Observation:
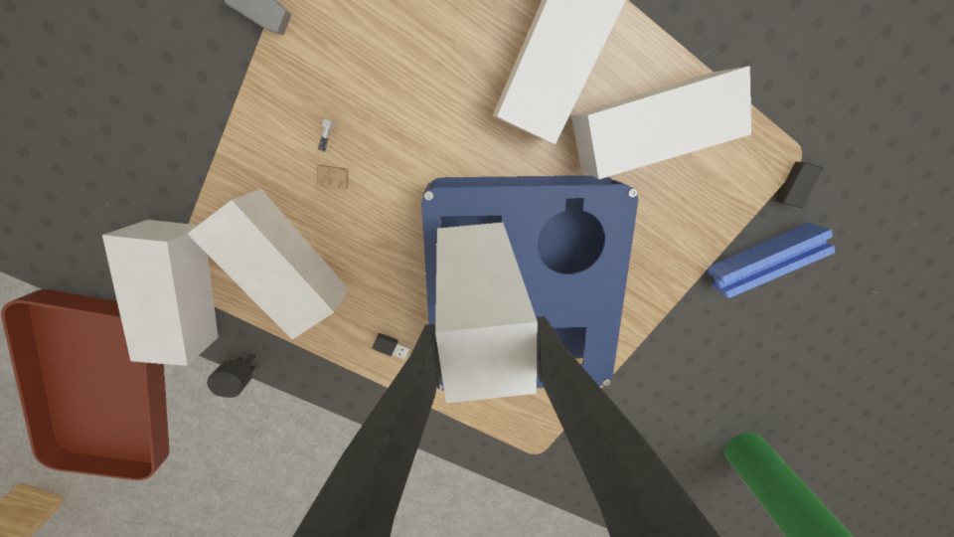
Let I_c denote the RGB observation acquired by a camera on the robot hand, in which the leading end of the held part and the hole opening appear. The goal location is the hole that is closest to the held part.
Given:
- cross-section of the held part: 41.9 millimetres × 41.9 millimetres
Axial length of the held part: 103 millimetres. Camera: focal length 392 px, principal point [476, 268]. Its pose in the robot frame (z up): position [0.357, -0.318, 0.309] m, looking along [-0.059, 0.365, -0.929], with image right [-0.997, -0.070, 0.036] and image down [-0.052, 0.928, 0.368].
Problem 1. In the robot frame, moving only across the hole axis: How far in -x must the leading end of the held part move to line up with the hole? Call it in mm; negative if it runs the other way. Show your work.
Move right ≈ -0.1 mm, along [-0.99, -0.14, 0.00]
Move away from the camera ≈ 0.1 mm, along [-0.14, 0.99, 0.00]
x: -0.1 × -0.99 + 0.1 × -0.14 = 0.1 mm
So: -0.1
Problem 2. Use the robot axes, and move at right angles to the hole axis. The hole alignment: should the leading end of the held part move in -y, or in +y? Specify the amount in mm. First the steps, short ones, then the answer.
Move right ≈ -0.1 mm, along [-0.99, -0.14, 0.00]
Move away from the camera ≈ 0.1 mm, along [-0.14, 0.99, 0.00]
y: -0.1 × -0.14 + 0.1 × 0.99 = 0.1 mm
So: +y, 0.1 mm
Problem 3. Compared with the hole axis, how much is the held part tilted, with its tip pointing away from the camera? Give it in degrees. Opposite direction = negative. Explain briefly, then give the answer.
If it were straight, the held part would be seen about 20° from end-on
It's seen about 28° from end-on
Its rear end leans 28 - 20 = 8° away from the camera, so its tip points towards the camera
So: -8
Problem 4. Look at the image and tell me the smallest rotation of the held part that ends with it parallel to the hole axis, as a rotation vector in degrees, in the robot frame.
[8, 3, 0]
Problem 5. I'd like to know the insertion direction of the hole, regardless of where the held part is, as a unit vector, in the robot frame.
[0.00, 0.00, -1.00]
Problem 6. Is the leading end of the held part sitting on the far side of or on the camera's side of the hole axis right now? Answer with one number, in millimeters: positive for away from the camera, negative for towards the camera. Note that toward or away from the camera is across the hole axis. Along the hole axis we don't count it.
-0.1
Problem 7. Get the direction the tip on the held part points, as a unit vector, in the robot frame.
[0.06, -0.14, -0.99]
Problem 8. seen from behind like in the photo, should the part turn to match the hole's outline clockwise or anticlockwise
clockwise
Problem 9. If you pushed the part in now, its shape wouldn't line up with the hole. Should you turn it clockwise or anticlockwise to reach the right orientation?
Turn it clockwise.
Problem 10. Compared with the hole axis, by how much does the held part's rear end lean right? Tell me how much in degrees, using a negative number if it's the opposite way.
+2
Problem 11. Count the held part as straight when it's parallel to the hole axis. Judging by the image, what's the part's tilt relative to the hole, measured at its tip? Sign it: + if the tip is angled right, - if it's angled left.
-2°
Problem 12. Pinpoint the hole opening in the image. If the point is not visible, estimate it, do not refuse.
[471, 244]
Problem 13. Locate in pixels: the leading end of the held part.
[472, 254]
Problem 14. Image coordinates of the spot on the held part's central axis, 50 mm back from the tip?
[478, 297]
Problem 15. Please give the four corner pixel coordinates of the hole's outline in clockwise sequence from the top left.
[440, 216], [501, 215], [500, 271], [443, 273]
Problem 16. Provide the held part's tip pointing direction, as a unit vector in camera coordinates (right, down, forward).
[-0.08, -0.50, 0.86]
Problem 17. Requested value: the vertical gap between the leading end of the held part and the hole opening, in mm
20.5 mm
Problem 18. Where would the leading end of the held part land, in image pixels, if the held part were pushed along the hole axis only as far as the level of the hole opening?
[471, 244]
